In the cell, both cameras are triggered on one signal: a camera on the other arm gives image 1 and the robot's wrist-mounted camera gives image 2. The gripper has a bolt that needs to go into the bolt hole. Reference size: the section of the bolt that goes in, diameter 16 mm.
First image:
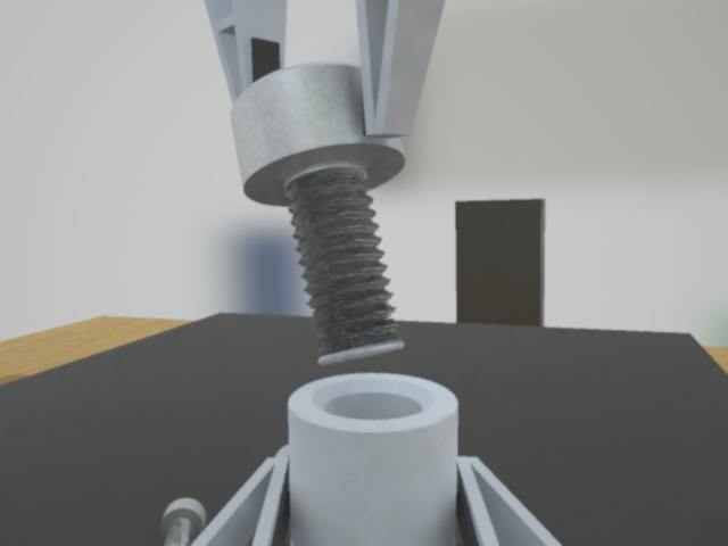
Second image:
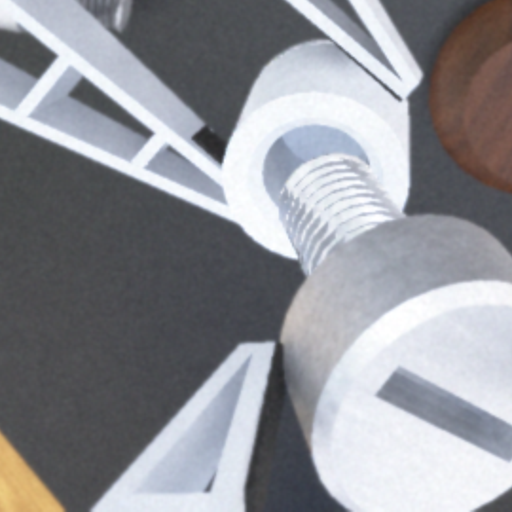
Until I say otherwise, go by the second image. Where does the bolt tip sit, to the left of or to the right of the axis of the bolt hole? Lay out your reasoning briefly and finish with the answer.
Tip at (328, 198), bolt hole at (315, 180)
Gap along the axis ≈ 6.8 mm
Pushed straight in, it lands at (331, 178)
Its miss has a component of 15.2 px to the right
Scale that way ≈ 6.41 px/mm
Offset = 15.2 / 6.41 = 2.4 mm
So: Right

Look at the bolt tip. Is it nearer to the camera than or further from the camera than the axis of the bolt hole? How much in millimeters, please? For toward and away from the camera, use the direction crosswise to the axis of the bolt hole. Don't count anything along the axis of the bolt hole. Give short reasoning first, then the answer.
The second image: tip at (328, 198), bolt hole at (315, 180)
The first image: tip at (362, 356), bolt hole at (372, 397)
Let g be the gap along the axis, d the offset away from the second image's camera, and s the offset to the right in the second image
s ≈ 2.4 mm
In the second image it looks 2.3 mm out along the axis: 0.45 g + 0.89 d - 0.02 s = 2.3
In the first image it looks 6.9 mm out along the axis: 0.95 g + 0.17 d + 0.28 s = 6.9
Solving: g = 6.7 mm, d = -0.7 mm
So: Nearer, 0.7 mm

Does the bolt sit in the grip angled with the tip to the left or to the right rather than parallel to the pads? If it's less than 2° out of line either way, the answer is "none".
Left

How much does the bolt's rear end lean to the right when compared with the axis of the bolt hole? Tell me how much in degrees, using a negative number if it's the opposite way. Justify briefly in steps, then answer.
Tip at (328, 198)
30 mm back along its center line: (395, 312)
If it were straight, that would be at (309, 314)
The difference has a component of 85.2 px to the right
At about 8.26 px/mm, that's 85.2 / 8.26 = 10.3 mm
Its rear end leans asin(10.3 / 30) = 20° that way, so its tip points to the left
So: 20
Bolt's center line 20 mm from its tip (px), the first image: (339, 247)
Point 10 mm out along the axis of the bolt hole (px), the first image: (372, 340)
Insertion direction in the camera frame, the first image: [0.00, 0.99, 0.11]
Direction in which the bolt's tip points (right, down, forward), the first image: [0.20, 0.96, -0.17]
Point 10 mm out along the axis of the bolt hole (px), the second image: (309, 210)
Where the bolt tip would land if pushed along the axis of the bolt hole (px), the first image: (362, 394)
